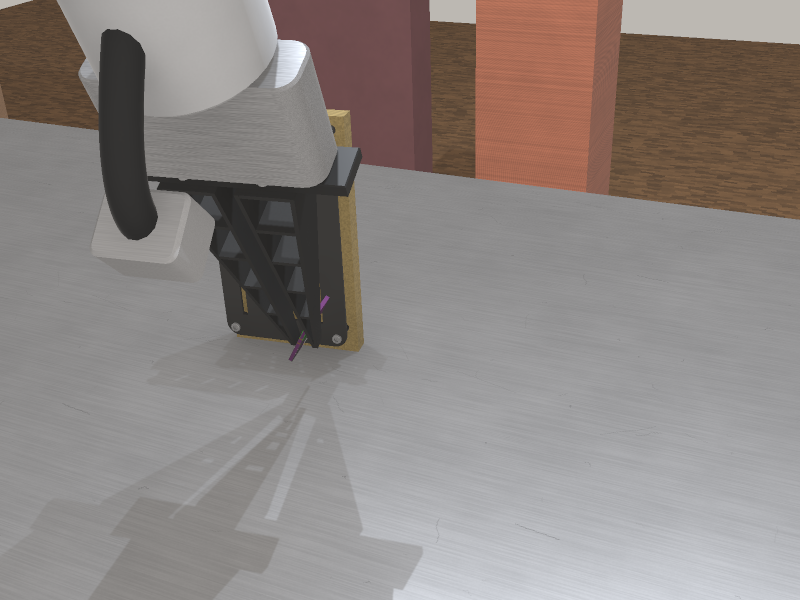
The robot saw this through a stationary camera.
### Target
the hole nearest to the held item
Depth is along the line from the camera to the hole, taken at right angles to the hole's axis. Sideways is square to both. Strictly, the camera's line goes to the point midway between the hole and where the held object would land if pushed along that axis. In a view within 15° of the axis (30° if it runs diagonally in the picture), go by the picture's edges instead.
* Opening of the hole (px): (318, 303)
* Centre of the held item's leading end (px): (319, 313)
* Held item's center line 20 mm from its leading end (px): (306, 331)
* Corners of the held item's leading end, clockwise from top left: (326, 295), (329, 297), (312, 330), (309, 328)
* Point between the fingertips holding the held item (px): (306, 341)
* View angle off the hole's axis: 36 deg
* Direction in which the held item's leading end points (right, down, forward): [0.25, -0.47, 0.85]
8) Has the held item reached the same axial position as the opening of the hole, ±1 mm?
No
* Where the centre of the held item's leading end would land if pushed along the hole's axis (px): (326, 302)
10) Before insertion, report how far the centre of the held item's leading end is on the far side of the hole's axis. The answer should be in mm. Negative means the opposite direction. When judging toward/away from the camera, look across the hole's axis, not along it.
-3.4
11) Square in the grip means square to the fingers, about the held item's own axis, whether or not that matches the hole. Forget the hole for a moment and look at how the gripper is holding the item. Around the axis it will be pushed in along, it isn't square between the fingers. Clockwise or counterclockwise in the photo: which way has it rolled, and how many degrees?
clockwise, 27 degrees
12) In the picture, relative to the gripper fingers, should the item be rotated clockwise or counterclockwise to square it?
It should be rotated counterclockwise.
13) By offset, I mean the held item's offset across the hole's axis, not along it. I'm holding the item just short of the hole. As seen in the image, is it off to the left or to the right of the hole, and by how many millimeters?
To the right, 3.3 mm
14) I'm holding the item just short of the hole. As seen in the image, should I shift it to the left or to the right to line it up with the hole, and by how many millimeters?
To the left, 3.3 mm
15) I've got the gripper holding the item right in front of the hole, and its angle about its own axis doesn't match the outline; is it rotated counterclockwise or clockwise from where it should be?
It's rotated 27° clockwise from where it should be.
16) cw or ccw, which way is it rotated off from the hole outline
cw
